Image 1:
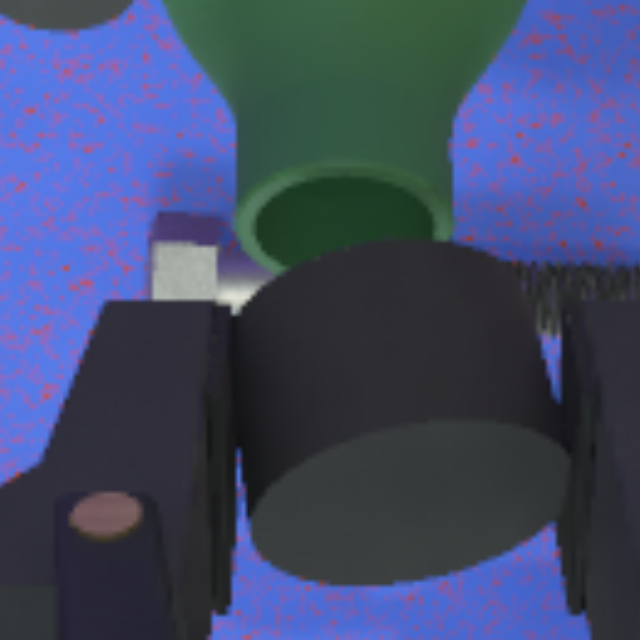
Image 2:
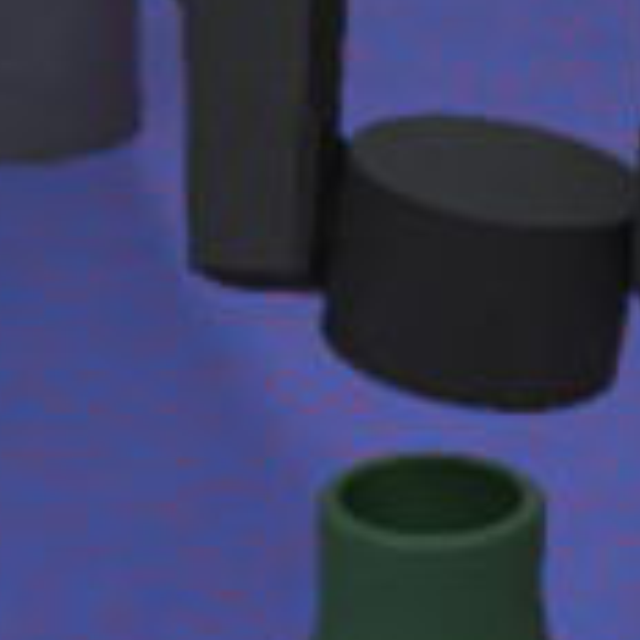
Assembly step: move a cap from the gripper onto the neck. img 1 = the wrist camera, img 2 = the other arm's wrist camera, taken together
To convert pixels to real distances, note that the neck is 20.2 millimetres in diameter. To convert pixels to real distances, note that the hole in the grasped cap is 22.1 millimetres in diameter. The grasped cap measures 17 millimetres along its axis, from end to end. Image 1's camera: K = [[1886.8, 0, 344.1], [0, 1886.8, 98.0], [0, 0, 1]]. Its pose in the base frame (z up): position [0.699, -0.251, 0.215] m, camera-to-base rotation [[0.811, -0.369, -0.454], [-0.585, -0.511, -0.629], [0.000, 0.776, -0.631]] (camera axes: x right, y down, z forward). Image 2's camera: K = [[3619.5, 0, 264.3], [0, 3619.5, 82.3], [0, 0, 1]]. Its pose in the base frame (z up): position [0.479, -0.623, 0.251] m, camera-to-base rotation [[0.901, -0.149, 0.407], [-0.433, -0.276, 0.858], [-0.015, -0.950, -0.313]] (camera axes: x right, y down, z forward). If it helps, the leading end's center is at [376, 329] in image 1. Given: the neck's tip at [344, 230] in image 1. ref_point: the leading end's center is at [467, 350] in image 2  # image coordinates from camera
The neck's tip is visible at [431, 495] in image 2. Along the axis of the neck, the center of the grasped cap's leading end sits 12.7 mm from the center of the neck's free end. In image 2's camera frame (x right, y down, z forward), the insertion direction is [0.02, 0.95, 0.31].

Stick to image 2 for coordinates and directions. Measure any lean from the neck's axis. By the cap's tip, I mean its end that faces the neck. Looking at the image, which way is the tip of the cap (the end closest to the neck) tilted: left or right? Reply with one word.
left

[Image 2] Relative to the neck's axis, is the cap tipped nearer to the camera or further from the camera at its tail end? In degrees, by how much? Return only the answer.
0 degrees

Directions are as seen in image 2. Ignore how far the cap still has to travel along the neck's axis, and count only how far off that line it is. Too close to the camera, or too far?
Too far.

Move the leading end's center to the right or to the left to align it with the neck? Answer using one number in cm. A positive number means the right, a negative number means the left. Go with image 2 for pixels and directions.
-0.3

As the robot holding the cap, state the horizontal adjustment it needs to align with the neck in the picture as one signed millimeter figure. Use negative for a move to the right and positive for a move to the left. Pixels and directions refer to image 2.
+3 mm
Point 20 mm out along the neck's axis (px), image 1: [344, 424]
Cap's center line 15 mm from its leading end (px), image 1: [408, 484]
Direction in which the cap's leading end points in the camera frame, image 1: [-0.16, -0.75, 0.64]
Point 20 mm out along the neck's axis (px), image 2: [430, 284]
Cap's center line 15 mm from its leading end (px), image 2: [495, 192]
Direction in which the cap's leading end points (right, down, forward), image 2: [-0.15, 0.94, 0.32]
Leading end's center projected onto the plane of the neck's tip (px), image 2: [467, 481]
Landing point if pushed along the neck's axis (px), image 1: [375, 208]
